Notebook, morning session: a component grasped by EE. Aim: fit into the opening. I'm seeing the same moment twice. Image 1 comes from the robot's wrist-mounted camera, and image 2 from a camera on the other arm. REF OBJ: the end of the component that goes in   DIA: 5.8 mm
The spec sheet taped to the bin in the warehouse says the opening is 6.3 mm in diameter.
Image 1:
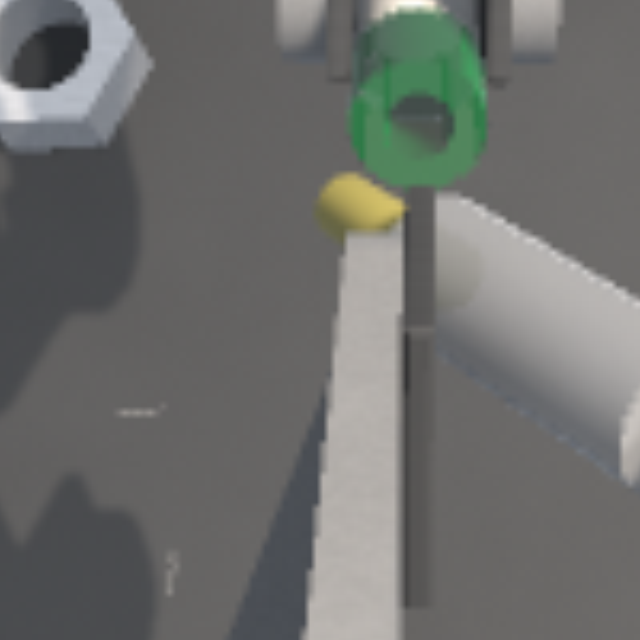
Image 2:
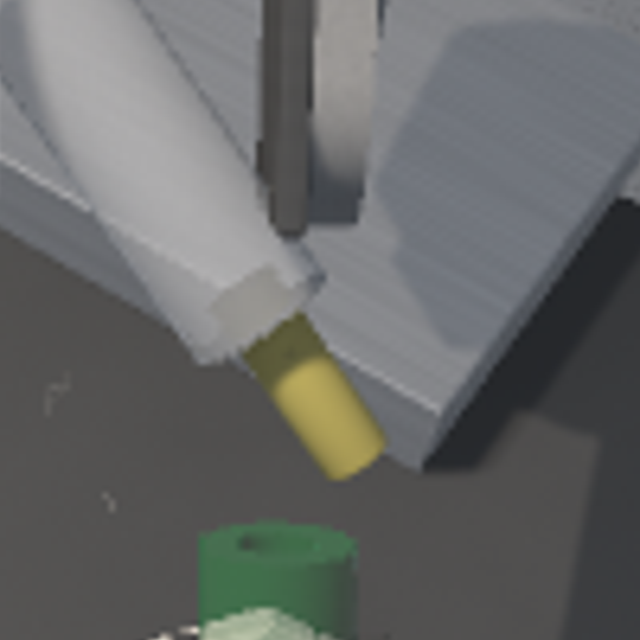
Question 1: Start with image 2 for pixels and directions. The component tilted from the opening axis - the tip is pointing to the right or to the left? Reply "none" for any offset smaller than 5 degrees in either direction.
right
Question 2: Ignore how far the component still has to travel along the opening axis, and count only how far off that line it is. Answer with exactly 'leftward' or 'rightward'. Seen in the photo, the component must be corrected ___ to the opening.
leftward
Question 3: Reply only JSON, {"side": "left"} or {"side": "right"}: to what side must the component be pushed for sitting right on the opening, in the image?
{"side": "left"}
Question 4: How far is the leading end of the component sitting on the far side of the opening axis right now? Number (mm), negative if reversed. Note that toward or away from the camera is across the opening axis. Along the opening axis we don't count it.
6
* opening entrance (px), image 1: (418, 126)
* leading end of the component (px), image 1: (341, 204)
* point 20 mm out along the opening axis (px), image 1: (421, 224)
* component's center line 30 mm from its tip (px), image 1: (560, 344)
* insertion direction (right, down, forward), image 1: [0.00, -0.36, 0.93]
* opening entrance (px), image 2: (277, 543)
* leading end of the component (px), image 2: (358, 460)
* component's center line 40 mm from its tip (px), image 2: (62, 28)
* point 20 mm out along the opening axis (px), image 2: (282, 283)
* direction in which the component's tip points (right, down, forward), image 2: [0.57, 0.79, 0.23]
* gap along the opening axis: 5 mm
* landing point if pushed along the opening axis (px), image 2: (356, 525)
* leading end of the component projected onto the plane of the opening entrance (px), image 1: (343, 179)
